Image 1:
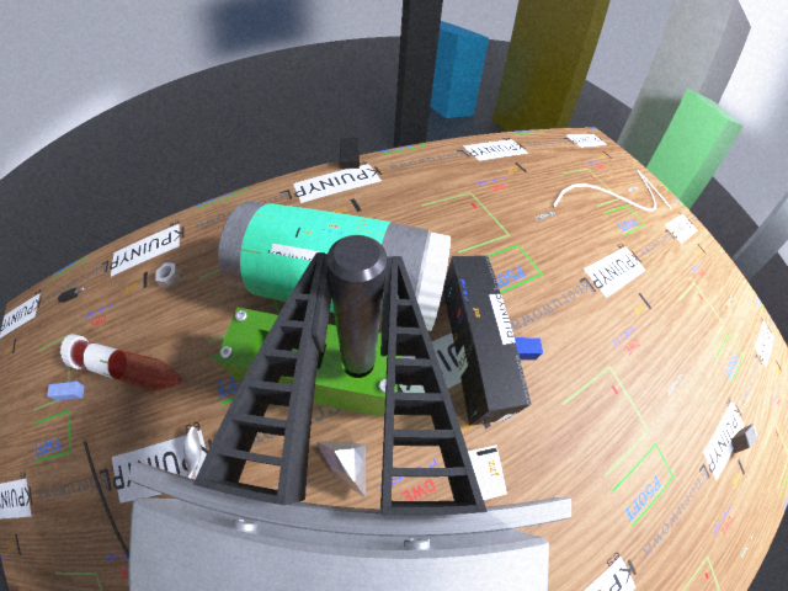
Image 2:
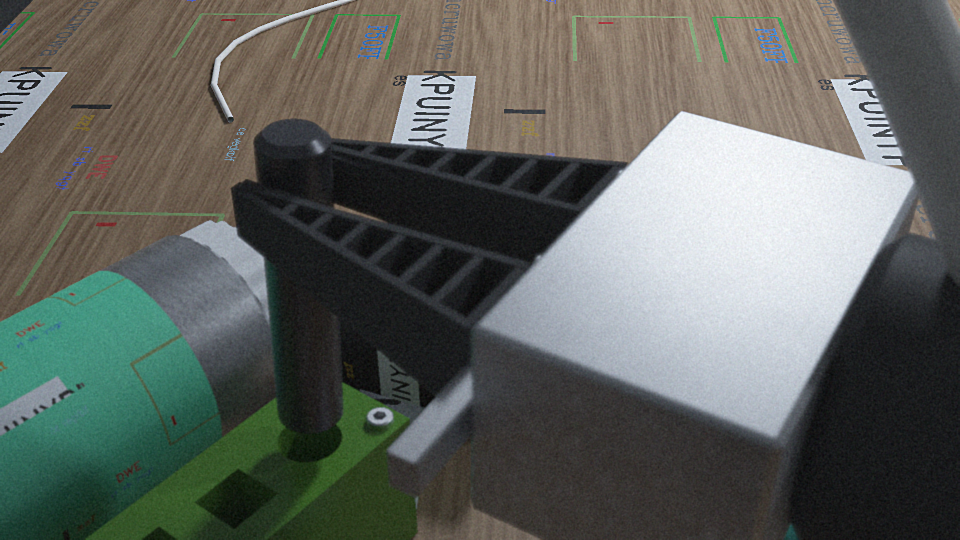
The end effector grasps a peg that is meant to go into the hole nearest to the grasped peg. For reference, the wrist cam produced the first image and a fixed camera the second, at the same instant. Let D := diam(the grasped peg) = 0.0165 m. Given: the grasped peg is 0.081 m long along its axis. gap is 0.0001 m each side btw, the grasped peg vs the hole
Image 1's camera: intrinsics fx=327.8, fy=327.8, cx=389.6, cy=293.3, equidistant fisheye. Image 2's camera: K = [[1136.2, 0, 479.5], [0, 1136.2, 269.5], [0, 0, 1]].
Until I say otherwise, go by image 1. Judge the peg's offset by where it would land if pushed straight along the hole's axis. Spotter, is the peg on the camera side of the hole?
Yes

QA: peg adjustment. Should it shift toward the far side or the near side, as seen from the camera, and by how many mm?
Far side, 1.0 mm

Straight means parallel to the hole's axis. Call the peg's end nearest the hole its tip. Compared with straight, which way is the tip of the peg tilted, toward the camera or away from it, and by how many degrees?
Away from the camera, 3°

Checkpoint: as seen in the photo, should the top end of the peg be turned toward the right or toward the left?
left

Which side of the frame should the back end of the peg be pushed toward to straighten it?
Left

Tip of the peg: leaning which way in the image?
Left
